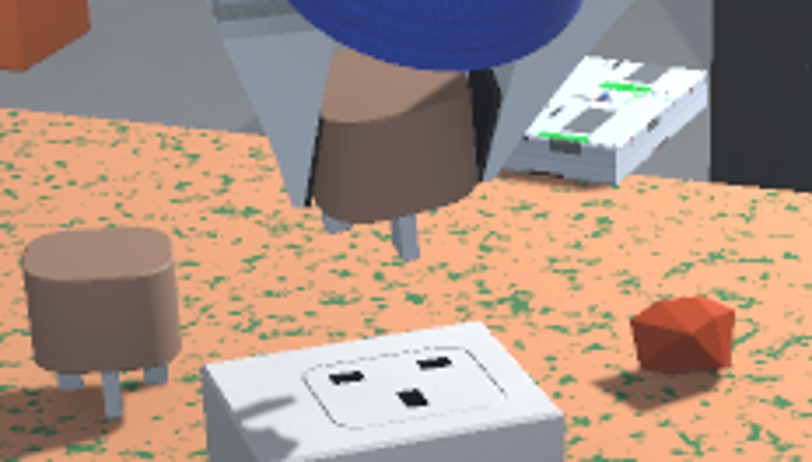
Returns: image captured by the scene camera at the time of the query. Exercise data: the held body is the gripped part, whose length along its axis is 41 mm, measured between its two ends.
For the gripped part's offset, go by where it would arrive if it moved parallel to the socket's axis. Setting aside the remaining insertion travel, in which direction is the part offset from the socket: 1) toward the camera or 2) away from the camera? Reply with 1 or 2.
2
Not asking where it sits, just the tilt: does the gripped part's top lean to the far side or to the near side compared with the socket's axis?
near side
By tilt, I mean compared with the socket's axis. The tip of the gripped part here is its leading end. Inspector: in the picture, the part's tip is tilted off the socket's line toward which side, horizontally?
Right
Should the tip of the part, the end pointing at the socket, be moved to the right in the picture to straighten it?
No
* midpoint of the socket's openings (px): (403, 385)
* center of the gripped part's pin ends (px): (396, 237)
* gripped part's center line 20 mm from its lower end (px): (387, 162)
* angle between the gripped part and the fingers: 24 deg
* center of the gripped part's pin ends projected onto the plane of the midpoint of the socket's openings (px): (403, 378)
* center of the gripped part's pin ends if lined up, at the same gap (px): (396, 244)
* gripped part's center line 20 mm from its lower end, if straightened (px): (392, 155)
